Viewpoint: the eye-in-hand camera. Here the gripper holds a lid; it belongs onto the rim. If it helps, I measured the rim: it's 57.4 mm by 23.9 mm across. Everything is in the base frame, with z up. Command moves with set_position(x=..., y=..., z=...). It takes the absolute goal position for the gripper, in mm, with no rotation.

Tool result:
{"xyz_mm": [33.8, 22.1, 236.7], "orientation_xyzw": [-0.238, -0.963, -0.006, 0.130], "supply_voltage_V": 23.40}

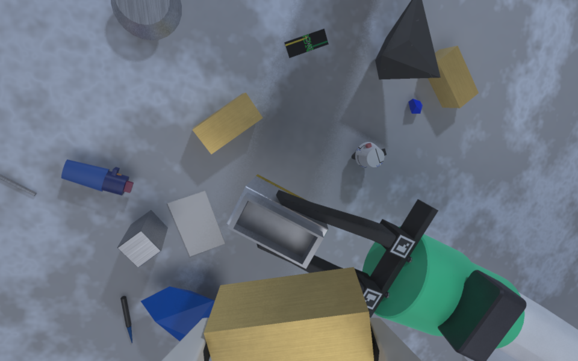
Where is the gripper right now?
[33.8, 22.1, 236.7]
